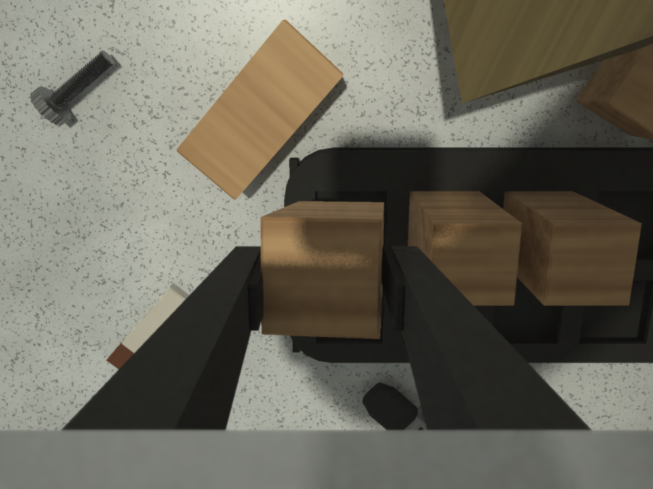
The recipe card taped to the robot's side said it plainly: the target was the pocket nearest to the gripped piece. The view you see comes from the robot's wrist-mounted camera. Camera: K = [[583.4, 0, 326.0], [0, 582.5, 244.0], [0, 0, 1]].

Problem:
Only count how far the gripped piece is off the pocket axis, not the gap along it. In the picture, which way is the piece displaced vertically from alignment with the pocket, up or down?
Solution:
Up

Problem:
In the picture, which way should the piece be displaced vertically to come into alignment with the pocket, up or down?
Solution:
Down

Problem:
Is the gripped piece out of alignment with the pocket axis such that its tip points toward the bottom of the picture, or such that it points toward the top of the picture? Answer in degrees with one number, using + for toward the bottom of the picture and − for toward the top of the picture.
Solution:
8

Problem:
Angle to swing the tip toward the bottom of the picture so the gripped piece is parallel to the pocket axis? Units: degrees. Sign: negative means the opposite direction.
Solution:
-8

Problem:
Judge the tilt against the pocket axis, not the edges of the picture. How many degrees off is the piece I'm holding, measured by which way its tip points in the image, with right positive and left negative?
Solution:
6°

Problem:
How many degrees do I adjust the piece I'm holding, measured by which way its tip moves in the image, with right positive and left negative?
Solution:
-6°

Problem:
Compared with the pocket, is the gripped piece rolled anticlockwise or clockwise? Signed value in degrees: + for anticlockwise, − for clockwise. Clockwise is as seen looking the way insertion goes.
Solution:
0

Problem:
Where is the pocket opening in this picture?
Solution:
(351, 226)

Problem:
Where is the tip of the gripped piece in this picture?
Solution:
(340, 243)

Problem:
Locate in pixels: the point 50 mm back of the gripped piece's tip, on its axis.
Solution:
(323, 273)

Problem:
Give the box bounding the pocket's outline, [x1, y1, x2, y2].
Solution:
[315, 191, 387, 260]

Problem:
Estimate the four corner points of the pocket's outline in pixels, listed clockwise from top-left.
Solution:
(315, 191), (387, 191), (385, 260), (315, 260)

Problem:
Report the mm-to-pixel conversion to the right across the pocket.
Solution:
2.7

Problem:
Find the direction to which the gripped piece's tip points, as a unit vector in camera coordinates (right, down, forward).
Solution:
[0.10, -0.13, 0.99]

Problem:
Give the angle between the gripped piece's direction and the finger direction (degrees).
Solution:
10°

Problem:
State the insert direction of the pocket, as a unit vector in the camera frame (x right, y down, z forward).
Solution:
[0.00, -0.28, 0.96]

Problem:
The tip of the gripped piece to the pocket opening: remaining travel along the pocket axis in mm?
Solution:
Can't tell exactly when looking along the axis: roughly 36 to 59 mm. A side view would help.

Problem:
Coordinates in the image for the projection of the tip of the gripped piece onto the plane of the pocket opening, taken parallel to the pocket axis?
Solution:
(338, 214)

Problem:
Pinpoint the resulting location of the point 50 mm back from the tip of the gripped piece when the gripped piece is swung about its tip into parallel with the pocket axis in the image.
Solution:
(346, 305)

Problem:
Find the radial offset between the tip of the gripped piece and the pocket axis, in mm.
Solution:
6.7 mm
